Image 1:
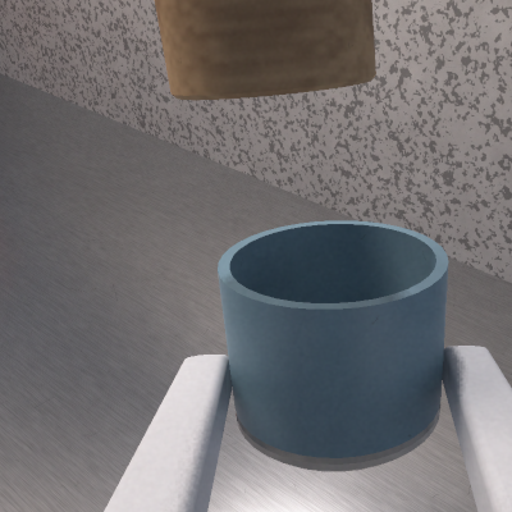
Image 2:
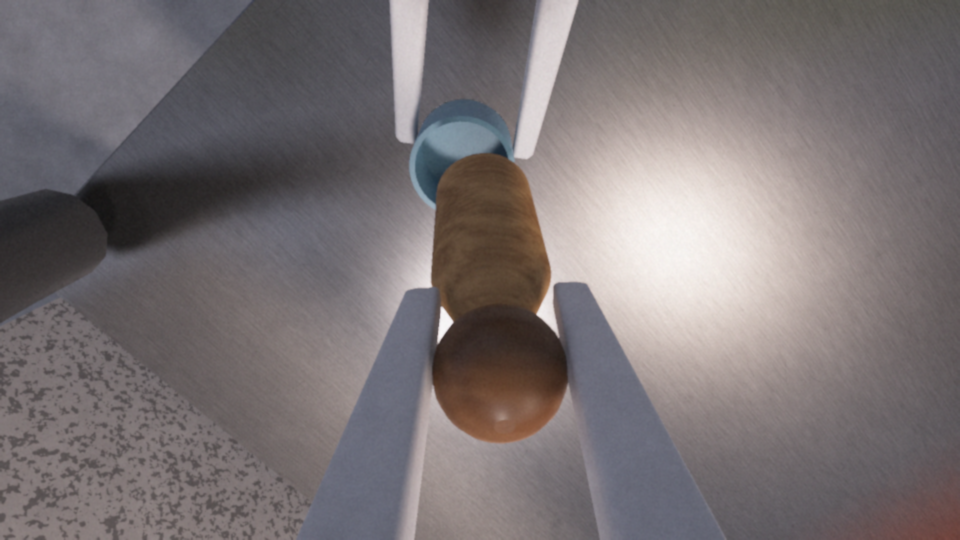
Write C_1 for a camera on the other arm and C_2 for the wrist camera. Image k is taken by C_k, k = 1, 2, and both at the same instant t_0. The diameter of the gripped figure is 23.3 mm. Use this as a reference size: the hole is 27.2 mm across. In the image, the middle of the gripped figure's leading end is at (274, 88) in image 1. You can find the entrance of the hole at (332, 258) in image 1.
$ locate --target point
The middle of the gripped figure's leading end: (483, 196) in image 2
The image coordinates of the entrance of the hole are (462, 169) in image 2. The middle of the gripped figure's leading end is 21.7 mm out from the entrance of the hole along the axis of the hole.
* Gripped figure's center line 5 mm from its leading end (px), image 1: (269, 40)
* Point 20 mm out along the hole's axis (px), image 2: (459, 195)
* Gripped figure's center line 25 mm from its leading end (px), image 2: (488, 250)
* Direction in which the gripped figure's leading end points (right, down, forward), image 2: [-0.05, -0.56, 0.83]
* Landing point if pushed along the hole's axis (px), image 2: (483, 167)
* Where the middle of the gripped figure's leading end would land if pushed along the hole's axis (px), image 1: (287, 263)
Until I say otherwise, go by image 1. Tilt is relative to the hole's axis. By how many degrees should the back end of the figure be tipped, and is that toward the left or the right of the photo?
2.9°, toward the right.
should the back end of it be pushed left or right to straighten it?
right
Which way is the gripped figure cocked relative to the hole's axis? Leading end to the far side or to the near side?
Near side
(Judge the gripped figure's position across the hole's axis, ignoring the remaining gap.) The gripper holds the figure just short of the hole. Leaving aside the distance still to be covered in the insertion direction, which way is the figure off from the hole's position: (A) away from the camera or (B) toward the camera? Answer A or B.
B
